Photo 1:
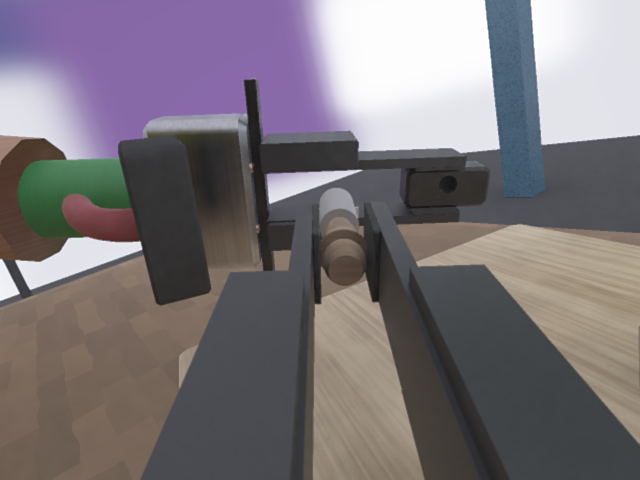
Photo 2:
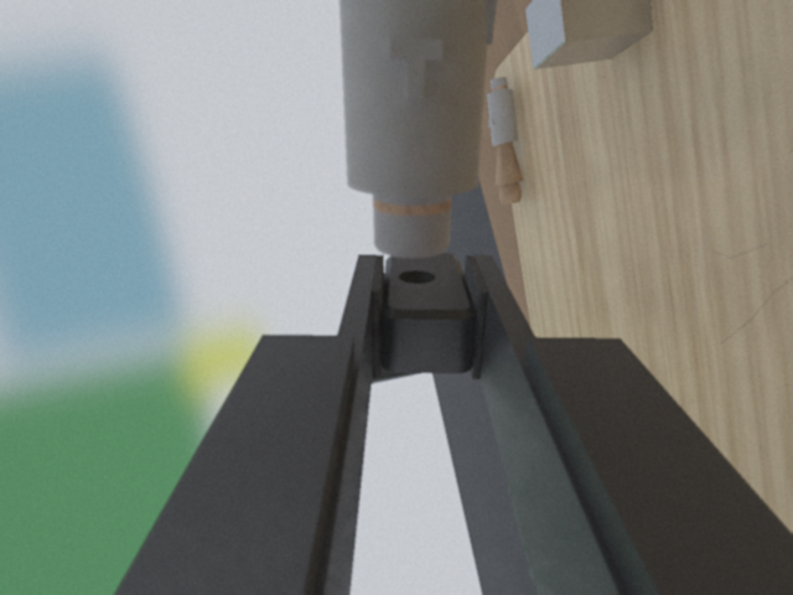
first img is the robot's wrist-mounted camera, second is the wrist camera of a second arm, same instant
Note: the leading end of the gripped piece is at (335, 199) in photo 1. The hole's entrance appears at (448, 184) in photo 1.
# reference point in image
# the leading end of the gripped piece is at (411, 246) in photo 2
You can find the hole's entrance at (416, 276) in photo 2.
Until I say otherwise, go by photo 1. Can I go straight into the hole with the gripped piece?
Not yet. Shift the gripped piece 64 mm to the right and 1 mm toward the bottom of the picture. Then guide it straight in.
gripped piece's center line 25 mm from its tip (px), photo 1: (338, 216)
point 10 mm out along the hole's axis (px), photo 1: (454, 189)
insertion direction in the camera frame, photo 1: [-0.02, -0.41, 0.91]
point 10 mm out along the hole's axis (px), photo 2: (417, 240)
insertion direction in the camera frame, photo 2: [0.00, 0.91, 0.41]
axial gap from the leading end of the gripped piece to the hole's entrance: 28 mm
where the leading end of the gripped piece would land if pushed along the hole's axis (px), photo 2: (407, 425)
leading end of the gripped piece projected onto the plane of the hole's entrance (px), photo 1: (332, 183)
